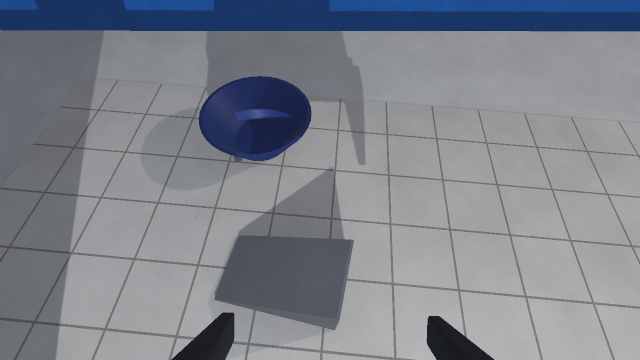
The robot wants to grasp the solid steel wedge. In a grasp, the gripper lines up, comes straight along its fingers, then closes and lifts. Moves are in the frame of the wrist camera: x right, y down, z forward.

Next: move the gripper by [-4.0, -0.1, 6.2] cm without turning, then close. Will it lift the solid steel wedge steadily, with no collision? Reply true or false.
false
